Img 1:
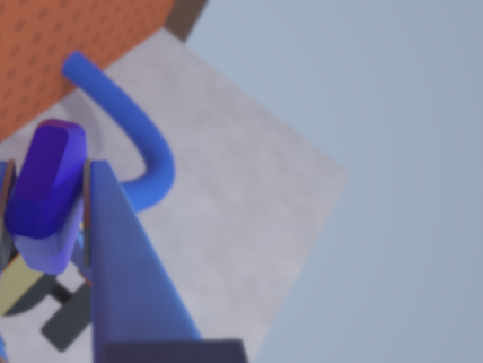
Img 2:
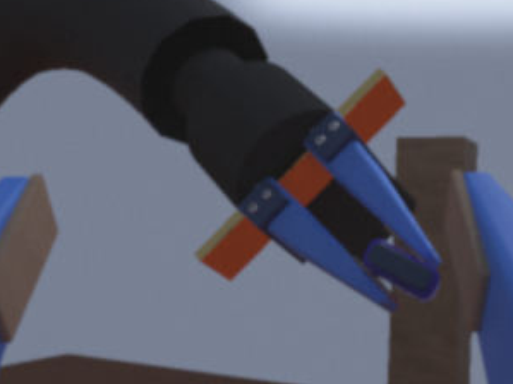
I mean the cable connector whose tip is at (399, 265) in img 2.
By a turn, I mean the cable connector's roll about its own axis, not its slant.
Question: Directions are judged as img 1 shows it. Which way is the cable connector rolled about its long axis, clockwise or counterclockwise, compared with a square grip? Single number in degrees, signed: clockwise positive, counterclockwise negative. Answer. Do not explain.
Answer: 15

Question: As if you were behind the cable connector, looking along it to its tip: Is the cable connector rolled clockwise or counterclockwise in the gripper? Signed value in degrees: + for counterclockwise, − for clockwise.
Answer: -15

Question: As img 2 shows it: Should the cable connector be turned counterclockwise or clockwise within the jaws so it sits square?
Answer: clockwise
